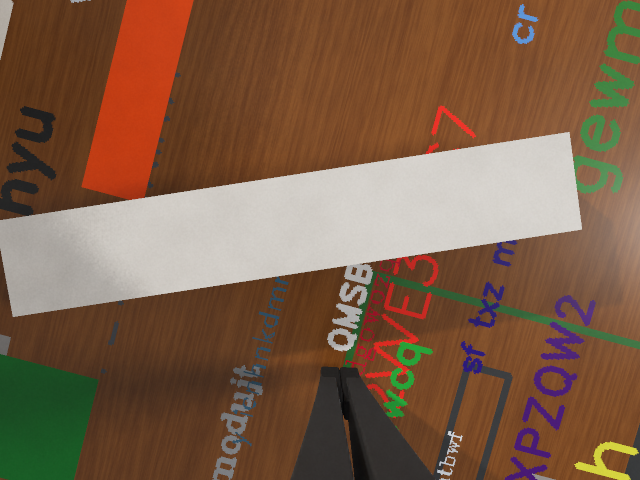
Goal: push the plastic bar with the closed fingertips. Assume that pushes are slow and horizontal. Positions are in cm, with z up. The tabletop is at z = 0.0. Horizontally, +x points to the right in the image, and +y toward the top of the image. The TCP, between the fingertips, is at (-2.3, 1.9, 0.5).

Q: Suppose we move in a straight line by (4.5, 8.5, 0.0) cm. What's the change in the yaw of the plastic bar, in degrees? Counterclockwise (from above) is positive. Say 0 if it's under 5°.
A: 17
